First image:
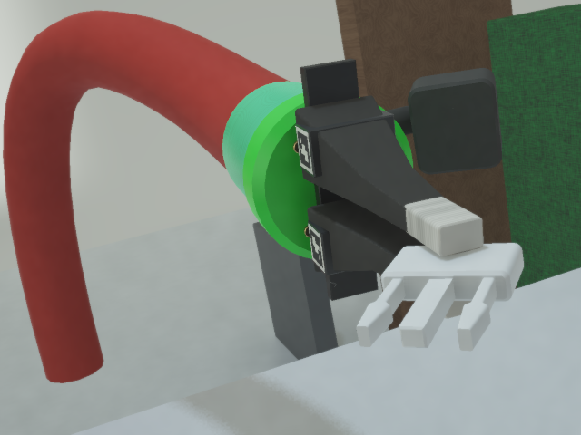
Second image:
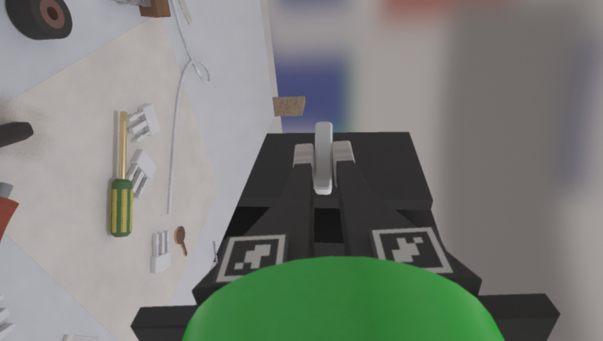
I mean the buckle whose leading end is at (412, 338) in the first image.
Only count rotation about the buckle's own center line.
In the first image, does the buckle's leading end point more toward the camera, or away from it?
toward

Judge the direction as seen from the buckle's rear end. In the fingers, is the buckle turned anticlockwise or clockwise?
clockwise

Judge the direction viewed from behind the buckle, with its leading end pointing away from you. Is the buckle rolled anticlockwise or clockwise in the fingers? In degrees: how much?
5° clockwise
